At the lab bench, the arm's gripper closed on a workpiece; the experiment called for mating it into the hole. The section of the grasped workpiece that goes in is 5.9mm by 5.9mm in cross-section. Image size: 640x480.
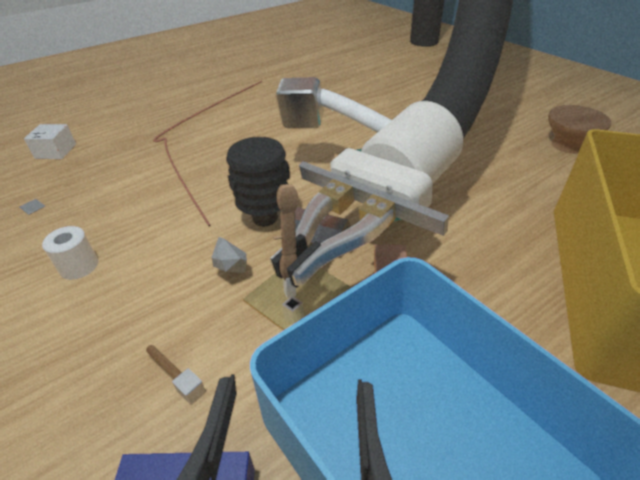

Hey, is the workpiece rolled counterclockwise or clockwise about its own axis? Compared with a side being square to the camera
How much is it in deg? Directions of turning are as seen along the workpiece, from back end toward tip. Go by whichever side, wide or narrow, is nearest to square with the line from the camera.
Can't tell exactly from this view: probably between 12° counterclockwise and 45° counterclockwise. A closer look or another angle would help.
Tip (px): x=289, y=294
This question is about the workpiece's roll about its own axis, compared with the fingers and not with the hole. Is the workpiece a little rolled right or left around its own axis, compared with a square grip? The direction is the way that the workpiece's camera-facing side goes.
Left
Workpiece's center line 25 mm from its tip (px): x=289, y=261
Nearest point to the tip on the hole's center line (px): x=291, y=293
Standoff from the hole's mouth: 9.9 mm
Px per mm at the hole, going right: 1.6
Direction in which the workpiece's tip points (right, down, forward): [-0.02, 0.84, 0.54]
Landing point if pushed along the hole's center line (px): x=291, y=304
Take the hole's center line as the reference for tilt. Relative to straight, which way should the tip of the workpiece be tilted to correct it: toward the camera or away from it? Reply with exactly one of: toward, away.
away
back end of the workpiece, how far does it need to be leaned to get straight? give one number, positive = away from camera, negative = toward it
-9°
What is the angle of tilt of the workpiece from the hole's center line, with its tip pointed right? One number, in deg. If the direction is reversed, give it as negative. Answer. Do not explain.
-4
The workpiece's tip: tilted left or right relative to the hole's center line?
Left
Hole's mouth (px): x=292, y=303
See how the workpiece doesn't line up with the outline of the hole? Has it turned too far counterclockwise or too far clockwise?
clockwise
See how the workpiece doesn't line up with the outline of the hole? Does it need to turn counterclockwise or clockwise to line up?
counterclockwise
